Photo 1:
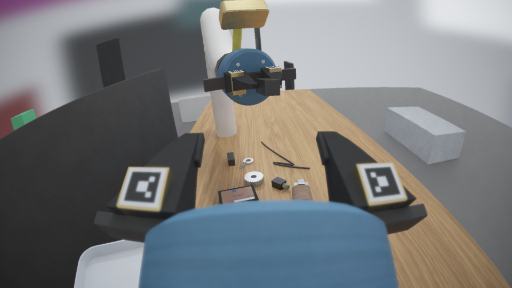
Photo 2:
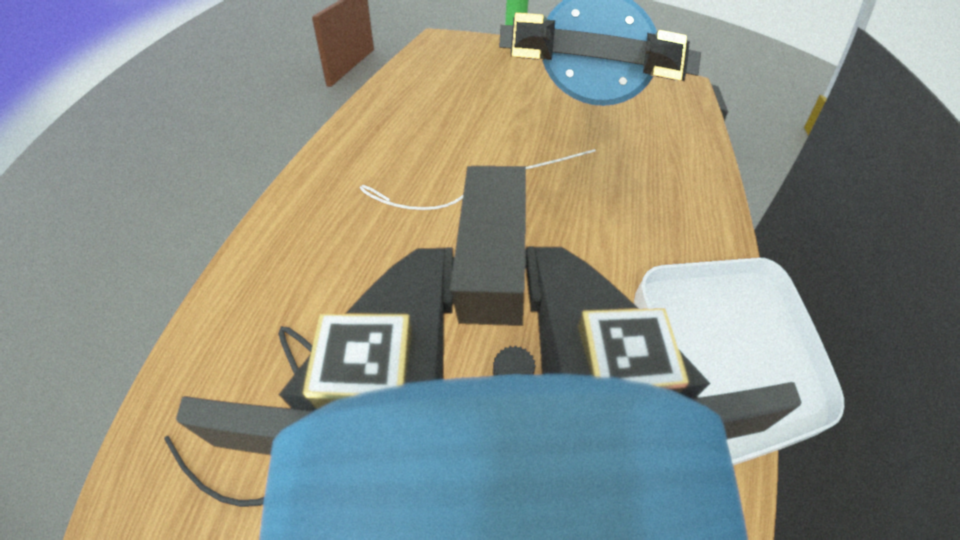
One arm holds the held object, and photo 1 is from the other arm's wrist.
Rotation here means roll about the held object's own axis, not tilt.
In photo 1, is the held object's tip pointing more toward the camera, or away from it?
Toward
